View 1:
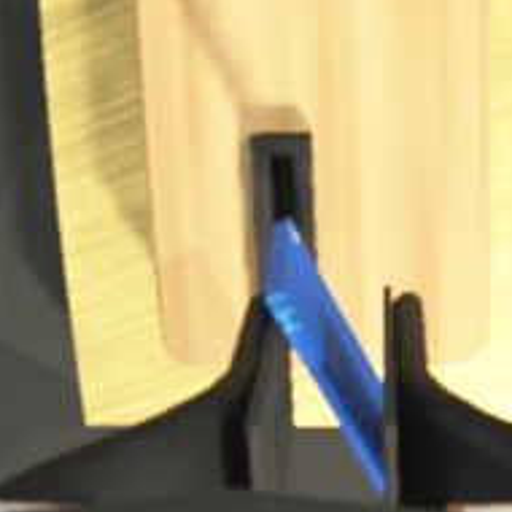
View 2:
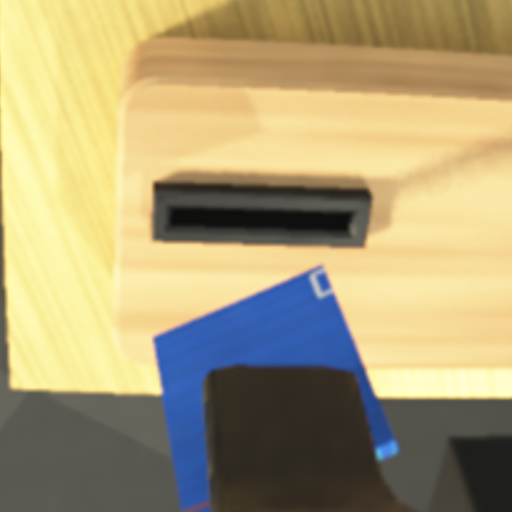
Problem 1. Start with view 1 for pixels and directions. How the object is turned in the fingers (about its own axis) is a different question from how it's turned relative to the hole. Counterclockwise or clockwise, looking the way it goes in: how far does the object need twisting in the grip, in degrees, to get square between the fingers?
clockwise, 27 degrees
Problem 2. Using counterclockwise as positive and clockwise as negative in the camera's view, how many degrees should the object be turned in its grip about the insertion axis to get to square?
-27°
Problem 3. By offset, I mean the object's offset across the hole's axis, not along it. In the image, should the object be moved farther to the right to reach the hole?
No
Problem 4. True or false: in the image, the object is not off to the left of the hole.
True
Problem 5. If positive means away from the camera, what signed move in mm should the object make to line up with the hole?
-2.1 mm
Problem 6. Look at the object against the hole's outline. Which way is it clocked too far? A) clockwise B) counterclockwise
B
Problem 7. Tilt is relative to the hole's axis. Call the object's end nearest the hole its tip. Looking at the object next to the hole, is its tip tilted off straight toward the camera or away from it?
Its tip is tilted off away from the camera.
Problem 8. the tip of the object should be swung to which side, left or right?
right
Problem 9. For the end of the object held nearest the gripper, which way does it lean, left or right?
right
